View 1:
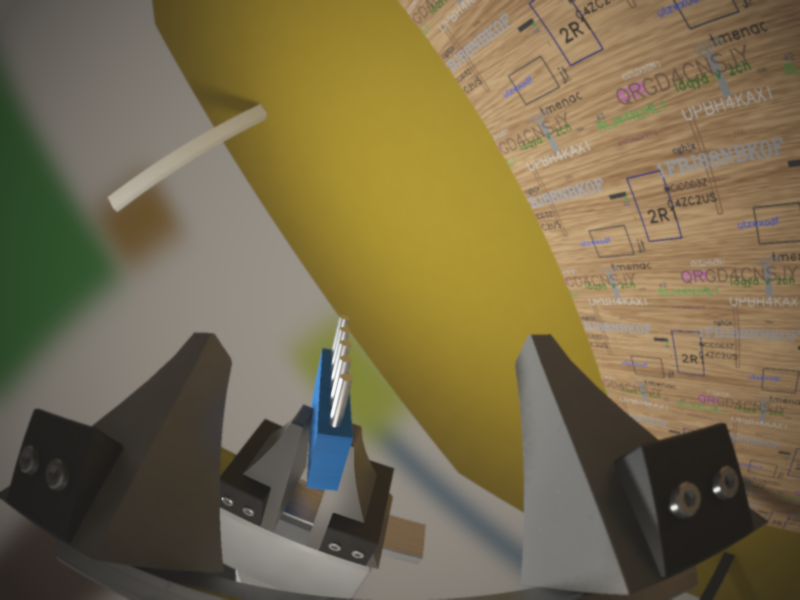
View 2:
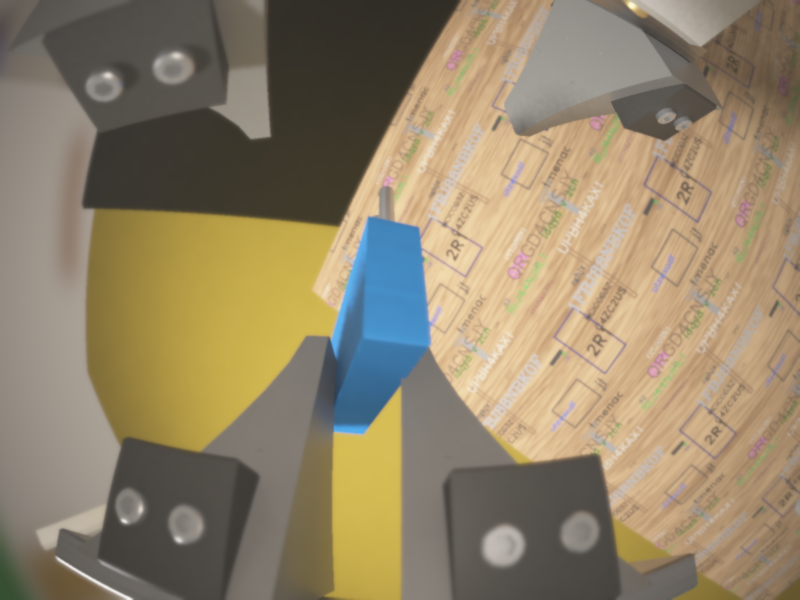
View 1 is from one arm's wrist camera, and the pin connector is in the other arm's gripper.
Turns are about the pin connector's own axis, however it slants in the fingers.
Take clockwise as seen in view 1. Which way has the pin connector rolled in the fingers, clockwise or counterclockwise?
counterclockwise

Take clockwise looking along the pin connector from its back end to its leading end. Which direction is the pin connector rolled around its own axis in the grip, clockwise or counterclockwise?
clockwise

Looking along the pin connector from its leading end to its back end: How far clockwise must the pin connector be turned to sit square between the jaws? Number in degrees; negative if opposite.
+17
